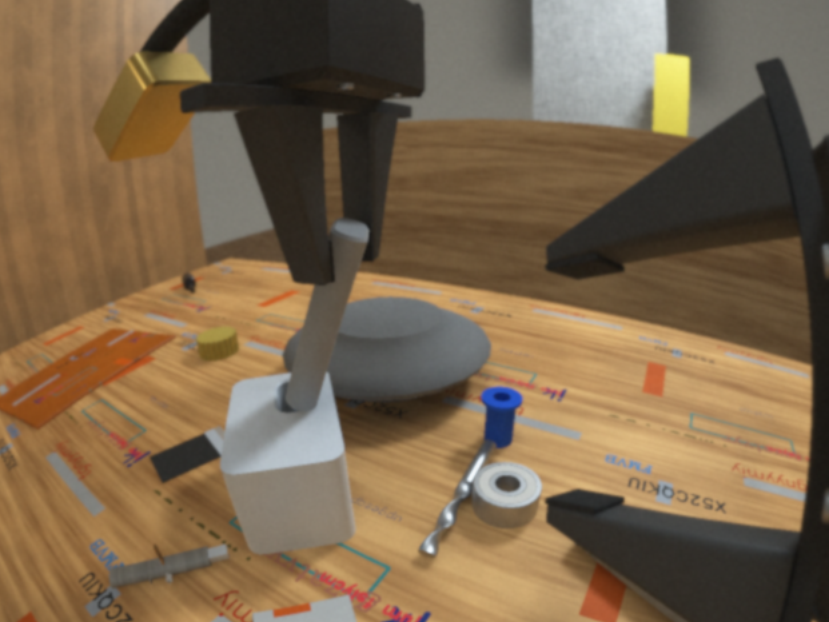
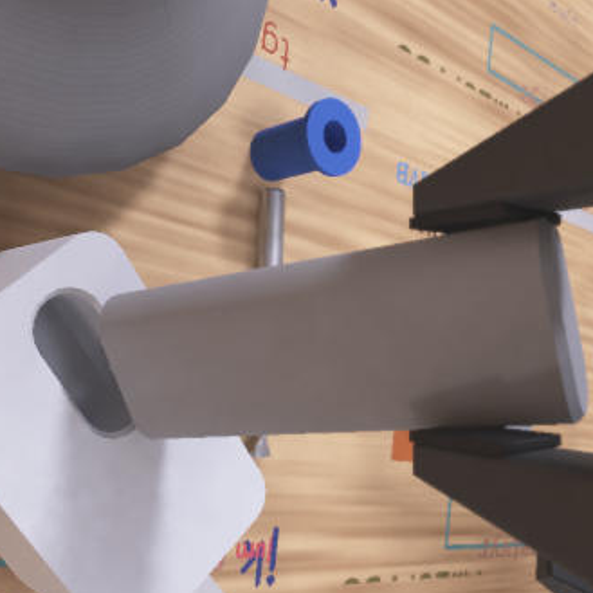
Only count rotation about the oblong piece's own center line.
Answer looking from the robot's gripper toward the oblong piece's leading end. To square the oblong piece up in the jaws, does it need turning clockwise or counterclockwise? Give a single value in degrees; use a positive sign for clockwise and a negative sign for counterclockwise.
25
